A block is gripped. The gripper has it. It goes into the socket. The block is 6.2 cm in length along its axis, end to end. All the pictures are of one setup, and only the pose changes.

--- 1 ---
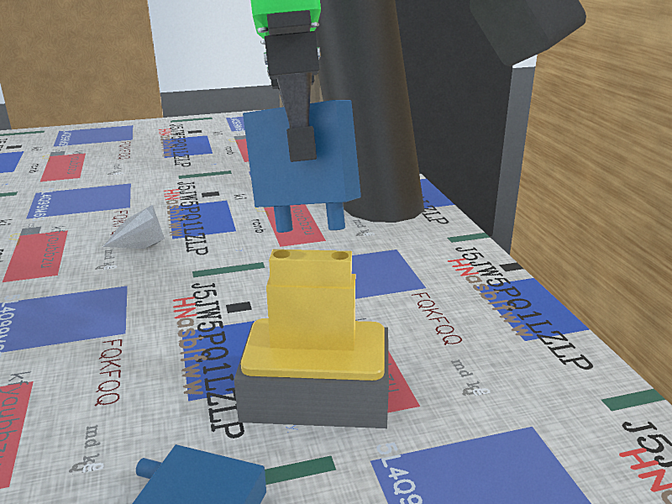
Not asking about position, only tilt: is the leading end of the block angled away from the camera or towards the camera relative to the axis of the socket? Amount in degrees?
towards, 18 deg
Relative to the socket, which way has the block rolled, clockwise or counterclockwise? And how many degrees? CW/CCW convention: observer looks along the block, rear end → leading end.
clockwise, 21 deg
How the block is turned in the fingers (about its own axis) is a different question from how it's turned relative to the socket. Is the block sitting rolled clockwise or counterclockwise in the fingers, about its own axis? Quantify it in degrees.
clockwise, 31 deg
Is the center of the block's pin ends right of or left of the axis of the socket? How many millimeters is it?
right, 0.2 mm
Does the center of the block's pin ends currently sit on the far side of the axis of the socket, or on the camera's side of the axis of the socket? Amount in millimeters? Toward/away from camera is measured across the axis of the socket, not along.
0.0 mm
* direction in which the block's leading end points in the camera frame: [0.11, 0.98, 0.17]

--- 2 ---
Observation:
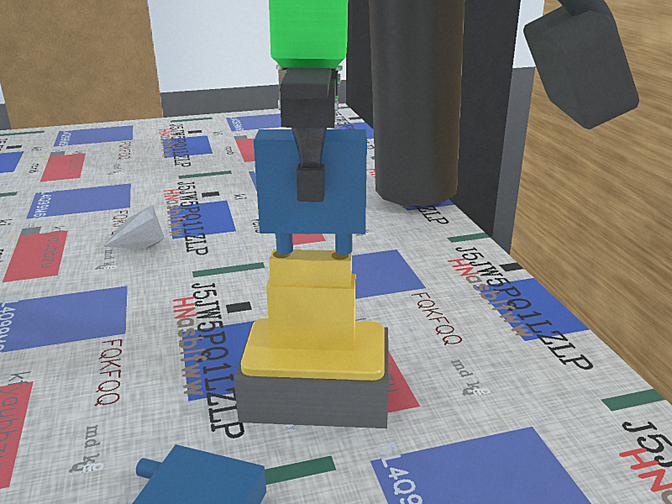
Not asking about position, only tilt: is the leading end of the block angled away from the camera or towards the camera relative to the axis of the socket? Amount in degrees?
0 deg
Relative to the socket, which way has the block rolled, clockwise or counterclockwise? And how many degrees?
counterclockwise, 2 deg
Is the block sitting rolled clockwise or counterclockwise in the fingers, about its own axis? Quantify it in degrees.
0 deg
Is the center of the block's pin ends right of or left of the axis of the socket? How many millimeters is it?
right, 1.8 mm
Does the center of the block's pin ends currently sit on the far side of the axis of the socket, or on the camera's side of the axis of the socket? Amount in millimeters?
camera's side, 2.5 mm
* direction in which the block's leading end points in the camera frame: [0.01, 0.88, 0.47]

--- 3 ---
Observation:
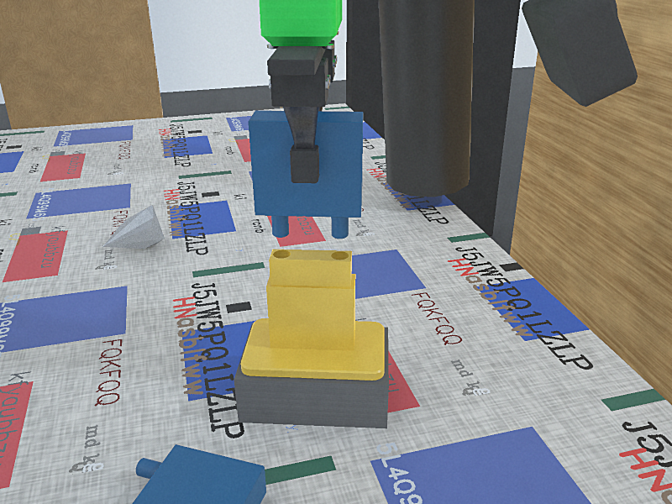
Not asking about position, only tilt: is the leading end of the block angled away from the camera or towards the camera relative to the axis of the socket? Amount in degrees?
0 deg
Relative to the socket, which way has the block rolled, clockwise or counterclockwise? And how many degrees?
0 deg
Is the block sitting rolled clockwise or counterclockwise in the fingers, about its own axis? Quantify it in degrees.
0 deg
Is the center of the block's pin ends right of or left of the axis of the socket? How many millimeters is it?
0.0 mm
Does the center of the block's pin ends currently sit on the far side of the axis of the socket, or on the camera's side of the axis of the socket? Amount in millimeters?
0.0 mm
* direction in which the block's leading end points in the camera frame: [0.01, 0.88, 0.47]

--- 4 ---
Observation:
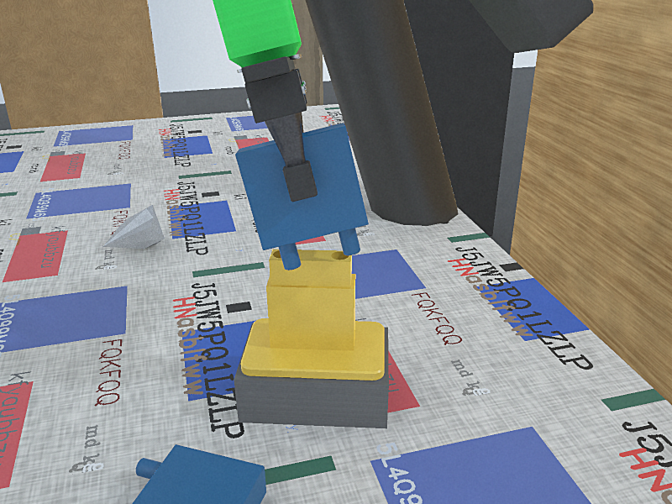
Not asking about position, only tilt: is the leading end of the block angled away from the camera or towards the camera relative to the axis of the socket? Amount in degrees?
towards, 11 deg
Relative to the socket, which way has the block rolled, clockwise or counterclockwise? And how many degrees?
counterclockwise, 7 deg
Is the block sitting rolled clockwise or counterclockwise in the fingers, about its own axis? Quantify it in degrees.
0 deg
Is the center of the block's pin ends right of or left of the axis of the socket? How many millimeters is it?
right, 6.0 mm
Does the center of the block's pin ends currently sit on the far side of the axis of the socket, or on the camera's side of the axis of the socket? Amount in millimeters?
camera's side, 14.8 mm
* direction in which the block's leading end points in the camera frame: [0.24, 0.93, 0.29]

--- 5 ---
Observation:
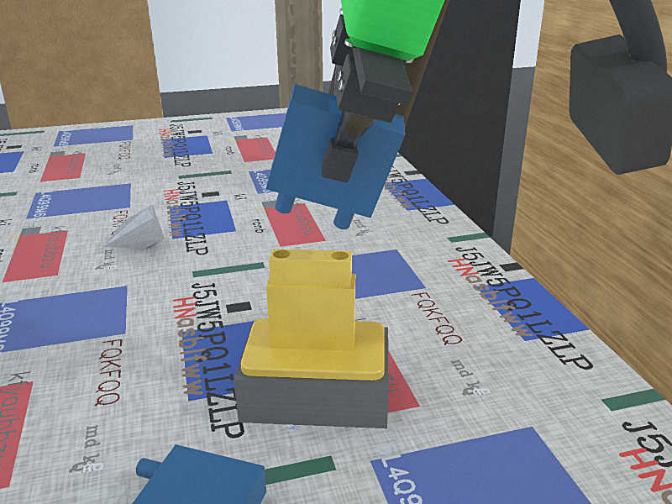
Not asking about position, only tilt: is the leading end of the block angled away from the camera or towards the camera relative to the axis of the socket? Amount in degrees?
away, 12 deg
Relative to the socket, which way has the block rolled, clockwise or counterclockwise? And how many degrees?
counterclockwise, 3 deg
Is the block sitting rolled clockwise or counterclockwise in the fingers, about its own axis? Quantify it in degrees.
clockwise, 6 deg
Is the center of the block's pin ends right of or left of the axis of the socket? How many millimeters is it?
right, 1.2 mm
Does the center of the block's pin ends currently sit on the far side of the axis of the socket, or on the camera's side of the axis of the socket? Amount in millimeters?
camera's side, 1.8 mm
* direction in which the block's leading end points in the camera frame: [-0.29, 0.74, 0.60]

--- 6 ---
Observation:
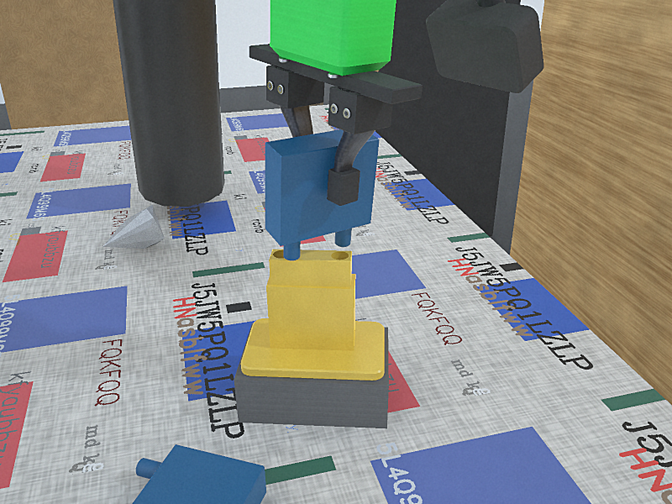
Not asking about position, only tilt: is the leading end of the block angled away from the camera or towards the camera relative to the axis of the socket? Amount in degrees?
away, 6 deg
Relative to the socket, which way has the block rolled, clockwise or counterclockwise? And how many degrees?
counterclockwise, 34 deg
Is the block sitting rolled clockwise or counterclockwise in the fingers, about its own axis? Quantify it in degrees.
clockwise, 12 deg
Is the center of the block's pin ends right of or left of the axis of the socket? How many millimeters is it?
right, 3.6 mm
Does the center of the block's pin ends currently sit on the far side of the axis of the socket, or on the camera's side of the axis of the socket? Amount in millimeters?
far side, 3.9 mm
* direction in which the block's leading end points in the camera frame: [-0.06, 0.83, 0.55]

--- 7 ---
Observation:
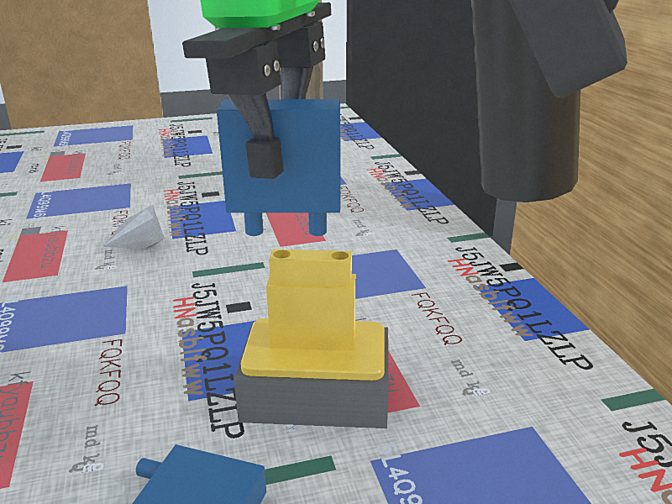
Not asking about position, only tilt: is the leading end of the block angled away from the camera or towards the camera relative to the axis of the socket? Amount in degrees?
0 deg
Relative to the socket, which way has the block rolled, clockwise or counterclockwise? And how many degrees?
counterclockwise, 3 deg
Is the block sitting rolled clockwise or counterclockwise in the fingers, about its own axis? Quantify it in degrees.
counterclockwise, 20 deg
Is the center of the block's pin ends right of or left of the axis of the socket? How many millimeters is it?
left, 11.9 mm
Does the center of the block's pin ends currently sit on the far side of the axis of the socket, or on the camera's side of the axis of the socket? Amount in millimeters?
camera's side, 17.9 mm
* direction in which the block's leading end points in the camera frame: [0.01, 0.88, 0.47]

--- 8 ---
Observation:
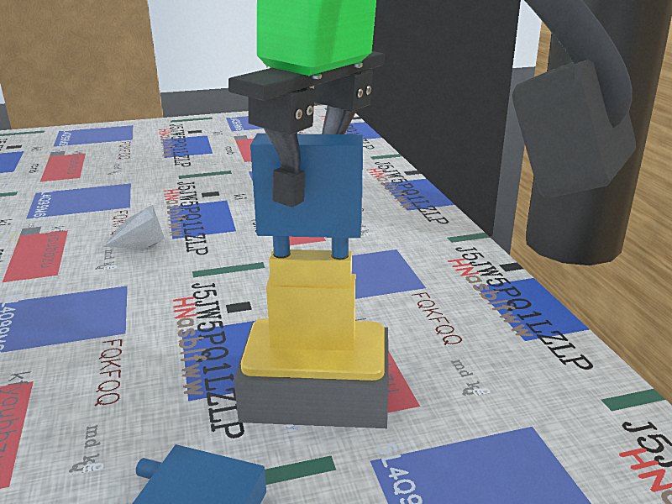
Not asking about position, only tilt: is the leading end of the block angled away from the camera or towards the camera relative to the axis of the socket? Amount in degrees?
0 deg
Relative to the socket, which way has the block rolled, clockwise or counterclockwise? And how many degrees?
0 deg
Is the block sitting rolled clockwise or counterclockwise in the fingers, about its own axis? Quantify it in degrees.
counterclockwise, 29 deg
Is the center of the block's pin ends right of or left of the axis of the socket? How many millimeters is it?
0.0 mm
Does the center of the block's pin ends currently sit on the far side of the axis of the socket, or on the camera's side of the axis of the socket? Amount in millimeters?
far side, 0.1 mm
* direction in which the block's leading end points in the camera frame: [0.01, 0.88, 0.47]
